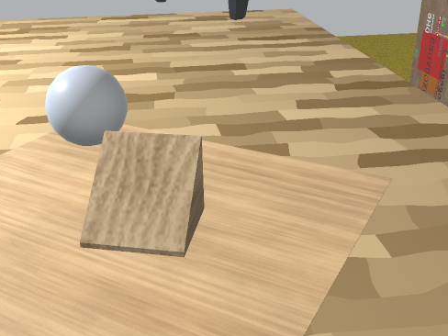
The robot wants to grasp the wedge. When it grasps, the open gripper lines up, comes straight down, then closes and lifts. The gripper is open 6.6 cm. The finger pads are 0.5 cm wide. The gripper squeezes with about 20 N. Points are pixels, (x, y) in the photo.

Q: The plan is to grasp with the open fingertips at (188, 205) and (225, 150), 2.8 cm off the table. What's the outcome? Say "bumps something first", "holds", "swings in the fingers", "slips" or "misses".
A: misses
